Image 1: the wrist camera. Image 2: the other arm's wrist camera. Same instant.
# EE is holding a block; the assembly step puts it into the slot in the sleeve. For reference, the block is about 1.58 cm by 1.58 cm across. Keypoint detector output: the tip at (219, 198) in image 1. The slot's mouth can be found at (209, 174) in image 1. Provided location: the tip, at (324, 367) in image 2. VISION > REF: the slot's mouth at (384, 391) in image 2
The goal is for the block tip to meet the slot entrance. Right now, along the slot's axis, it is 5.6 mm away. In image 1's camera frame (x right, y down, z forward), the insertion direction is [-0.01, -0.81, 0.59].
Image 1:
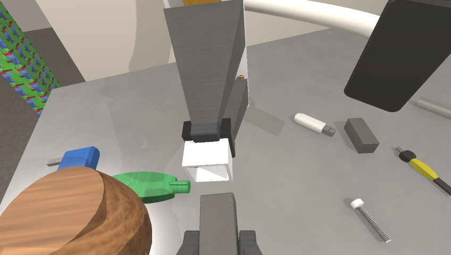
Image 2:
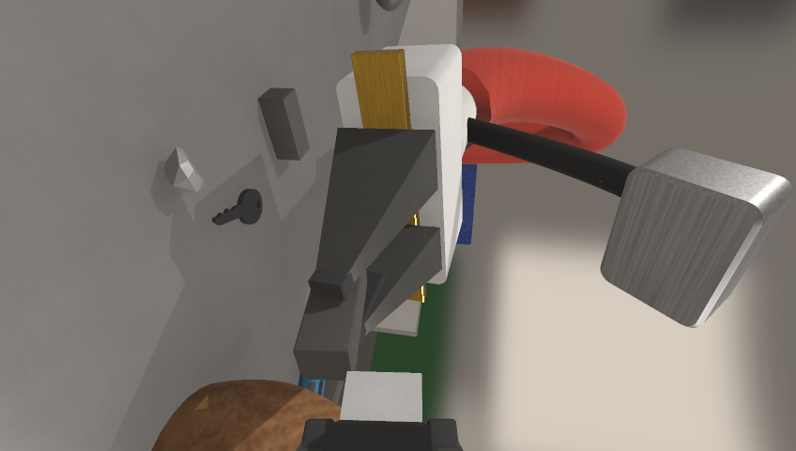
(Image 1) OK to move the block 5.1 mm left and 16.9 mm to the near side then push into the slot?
No. Swing the block's rear end 3° left, pivoting on its tip. Then make that move, and slide it straight in.
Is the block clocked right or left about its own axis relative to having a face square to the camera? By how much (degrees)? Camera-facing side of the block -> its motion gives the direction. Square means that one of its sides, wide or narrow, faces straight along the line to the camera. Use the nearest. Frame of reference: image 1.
8° left
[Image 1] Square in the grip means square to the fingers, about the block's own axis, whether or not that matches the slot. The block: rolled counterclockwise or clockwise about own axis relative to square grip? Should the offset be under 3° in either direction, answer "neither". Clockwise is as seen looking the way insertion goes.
Counterclockwise
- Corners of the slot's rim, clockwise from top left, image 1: (186, 167), (225, 165), (229, 180), (195, 181)
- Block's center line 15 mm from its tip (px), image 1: (219, 231)
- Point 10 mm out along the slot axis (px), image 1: (207, 196)
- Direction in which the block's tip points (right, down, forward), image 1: [-0.05, -0.80, 0.60]
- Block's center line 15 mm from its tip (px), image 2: (333, 322)
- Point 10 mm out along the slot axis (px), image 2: (387, 359)
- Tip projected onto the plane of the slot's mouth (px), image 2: (320, 385)
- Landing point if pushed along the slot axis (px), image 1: (219, 187)
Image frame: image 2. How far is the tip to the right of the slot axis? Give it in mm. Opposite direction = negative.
-17.6
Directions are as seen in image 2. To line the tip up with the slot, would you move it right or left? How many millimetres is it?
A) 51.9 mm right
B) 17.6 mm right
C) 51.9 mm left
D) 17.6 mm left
B
